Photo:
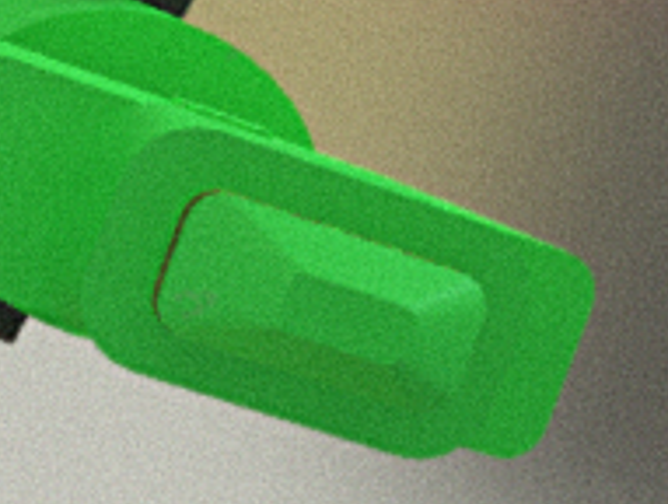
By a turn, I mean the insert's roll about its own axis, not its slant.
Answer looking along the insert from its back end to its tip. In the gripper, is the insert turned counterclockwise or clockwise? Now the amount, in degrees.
clockwise, 8 deg
